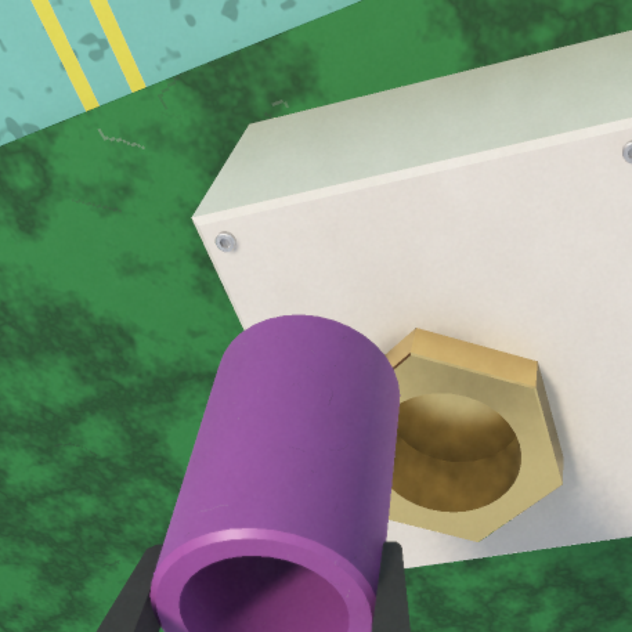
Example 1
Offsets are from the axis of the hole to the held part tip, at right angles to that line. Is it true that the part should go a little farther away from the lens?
Yes
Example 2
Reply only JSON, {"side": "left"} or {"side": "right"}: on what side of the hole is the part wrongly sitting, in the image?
{"side": "left"}
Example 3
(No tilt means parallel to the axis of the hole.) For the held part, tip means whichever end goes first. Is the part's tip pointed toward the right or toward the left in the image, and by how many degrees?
Toward the left, 4.6°
